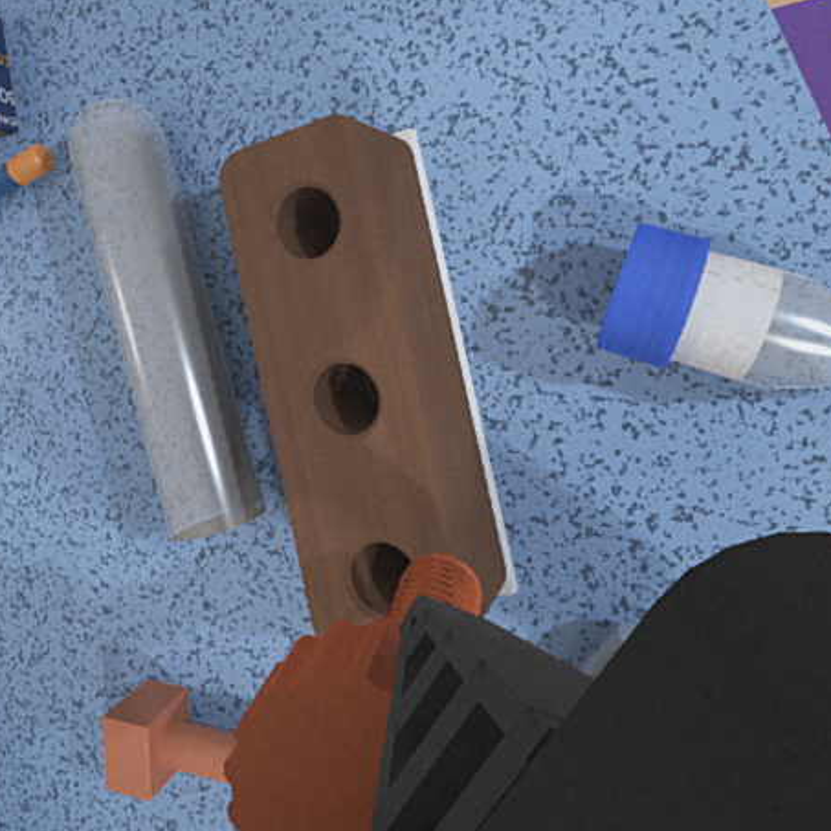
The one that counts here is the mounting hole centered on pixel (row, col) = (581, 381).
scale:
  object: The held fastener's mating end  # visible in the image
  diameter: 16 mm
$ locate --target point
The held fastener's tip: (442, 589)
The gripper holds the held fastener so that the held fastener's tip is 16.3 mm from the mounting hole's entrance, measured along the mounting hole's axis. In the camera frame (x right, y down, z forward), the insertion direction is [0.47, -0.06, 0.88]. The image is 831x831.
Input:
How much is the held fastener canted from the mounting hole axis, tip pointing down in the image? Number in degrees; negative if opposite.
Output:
-4

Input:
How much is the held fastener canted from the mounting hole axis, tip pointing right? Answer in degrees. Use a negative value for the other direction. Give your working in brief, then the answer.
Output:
Tip at (442, 589)
50 mm back along its center line: (381, 776)
If it were straight, that would be at (326, 737)
The difference has a component of 56.2 px right
At about 7.25 px/mm, that's 56.2 / 7.25 = 7.8 mm
Its tail end leans asin(7.8 / 50) = 9° that way, so its tip points left
=> -9

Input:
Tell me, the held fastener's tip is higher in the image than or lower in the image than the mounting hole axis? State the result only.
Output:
higher
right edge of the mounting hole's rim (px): (417, 589)
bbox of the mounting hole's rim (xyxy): [348, 544, 417, 618]
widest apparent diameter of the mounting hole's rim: 79 px
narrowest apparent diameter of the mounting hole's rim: 63 px
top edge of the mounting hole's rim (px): (382, 544)
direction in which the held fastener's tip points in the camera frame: [0.33, -0.13, 0.94]
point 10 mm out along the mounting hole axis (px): (364, 599)
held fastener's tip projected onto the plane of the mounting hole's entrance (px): (465, 559)
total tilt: 10 degrees
